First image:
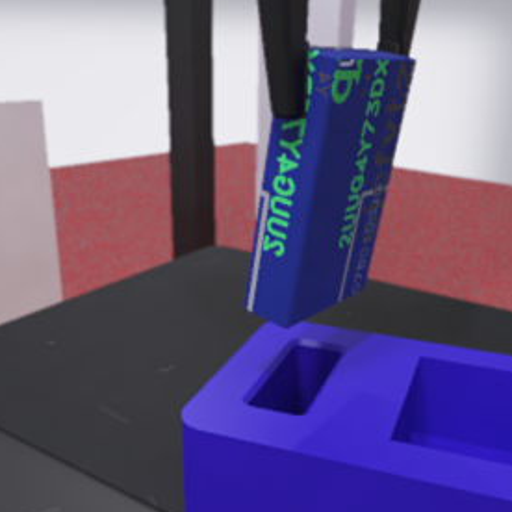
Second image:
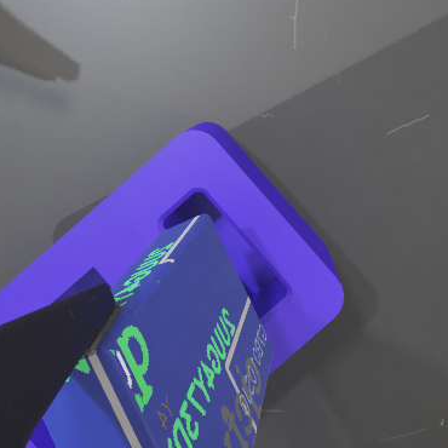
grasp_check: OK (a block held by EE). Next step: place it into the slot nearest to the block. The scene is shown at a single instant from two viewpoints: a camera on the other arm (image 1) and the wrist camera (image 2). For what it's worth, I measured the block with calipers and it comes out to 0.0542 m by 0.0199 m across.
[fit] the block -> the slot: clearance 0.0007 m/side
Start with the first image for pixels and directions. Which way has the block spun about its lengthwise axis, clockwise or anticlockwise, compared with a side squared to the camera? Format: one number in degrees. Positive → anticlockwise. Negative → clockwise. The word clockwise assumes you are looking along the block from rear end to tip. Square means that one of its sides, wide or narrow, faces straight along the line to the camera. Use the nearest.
-29
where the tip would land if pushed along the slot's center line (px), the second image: (223, 264)
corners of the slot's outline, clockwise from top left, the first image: (295, 339), (344, 347), (302, 414), (245, 402)
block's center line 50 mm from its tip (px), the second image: (176, 378)

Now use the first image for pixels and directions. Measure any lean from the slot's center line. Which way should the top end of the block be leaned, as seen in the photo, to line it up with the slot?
Left

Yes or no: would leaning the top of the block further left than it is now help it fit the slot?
yes
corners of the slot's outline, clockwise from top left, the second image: (158, 224), (198, 189), (290, 294), (250, 329)
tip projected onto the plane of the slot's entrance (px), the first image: (304, 372)

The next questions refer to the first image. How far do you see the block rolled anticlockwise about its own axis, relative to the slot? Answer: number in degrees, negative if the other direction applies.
-16

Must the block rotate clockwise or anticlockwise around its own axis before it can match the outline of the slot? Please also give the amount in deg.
anticlockwise, 16°
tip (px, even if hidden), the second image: (216, 292)
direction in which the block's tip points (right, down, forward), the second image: [0.12, -0.08, 0.99]

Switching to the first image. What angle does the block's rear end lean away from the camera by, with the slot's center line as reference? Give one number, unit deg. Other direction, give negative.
-4

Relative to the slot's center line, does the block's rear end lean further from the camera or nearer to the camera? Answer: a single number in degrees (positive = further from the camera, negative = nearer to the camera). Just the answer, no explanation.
-4
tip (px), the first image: (307, 297)
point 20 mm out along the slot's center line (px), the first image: (300, 324)
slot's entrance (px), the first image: (298, 372)
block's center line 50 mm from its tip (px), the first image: (333, 164)

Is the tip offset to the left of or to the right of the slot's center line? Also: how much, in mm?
right, 2.3 mm

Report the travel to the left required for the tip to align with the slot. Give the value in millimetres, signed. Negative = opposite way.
2.3
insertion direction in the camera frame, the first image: [-0.02, 0.94, 0.35]
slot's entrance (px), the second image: (224, 259)
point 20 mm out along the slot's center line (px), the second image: (220, 275)

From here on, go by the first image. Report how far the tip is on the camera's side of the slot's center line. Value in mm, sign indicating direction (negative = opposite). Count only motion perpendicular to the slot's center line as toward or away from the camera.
-0.7

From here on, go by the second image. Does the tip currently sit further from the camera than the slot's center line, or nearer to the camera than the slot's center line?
further
